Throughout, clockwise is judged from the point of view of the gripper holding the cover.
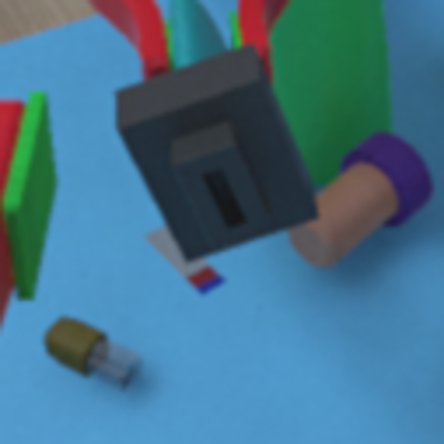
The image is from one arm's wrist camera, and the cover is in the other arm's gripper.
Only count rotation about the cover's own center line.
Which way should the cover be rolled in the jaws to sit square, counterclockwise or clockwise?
Counterclockwise
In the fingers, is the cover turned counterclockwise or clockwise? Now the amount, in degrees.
Clockwise, 17°
